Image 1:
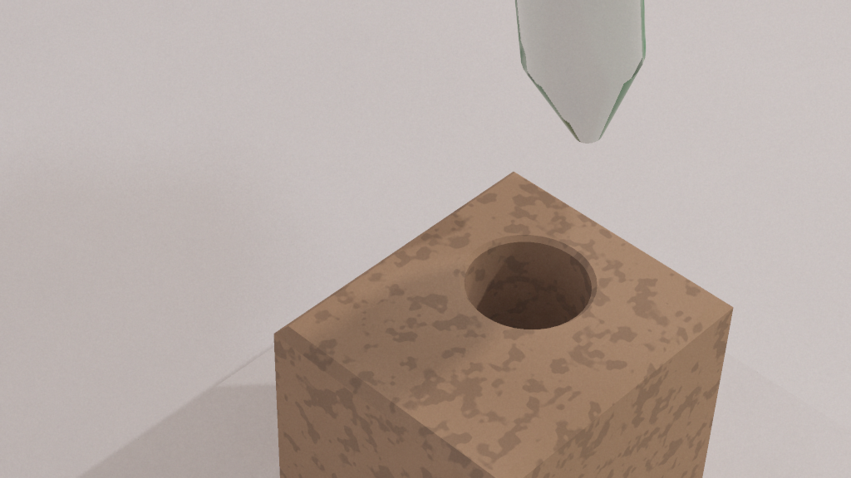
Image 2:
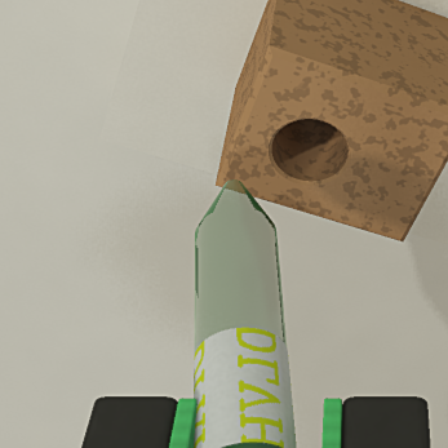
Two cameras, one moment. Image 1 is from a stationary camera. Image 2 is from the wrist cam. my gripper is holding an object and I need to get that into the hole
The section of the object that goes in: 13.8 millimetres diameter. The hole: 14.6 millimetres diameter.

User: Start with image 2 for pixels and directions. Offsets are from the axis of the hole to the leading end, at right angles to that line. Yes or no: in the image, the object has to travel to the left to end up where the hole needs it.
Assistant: No

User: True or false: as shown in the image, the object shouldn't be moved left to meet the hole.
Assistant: True

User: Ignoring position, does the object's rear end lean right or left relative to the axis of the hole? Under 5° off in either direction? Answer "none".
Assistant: right

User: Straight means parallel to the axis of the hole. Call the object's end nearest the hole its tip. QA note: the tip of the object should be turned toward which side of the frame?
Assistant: Right

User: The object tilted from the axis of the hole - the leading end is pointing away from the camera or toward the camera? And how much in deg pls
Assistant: toward, 4°

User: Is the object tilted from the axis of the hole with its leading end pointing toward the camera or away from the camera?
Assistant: toward
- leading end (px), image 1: [588, 132]
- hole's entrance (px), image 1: [528, 280]
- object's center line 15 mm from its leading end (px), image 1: [581, 34]
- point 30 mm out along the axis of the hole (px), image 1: [545, 71]
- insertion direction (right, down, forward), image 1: [-0.02, 0.74, 0.67]
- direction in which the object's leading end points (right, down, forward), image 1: [0.11, 0.68, 0.73]
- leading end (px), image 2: [233, 186]
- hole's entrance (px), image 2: [309, 152]
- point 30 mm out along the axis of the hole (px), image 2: [301, 259]
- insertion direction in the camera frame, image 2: [0.00, -0.57, 0.82]
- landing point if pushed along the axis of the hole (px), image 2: [241, 144]
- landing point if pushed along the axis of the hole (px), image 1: [579, 217]

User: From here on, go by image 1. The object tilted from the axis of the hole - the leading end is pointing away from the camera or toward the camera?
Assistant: away

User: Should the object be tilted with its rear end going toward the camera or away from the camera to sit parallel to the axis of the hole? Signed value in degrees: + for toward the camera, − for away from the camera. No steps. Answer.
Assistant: -6
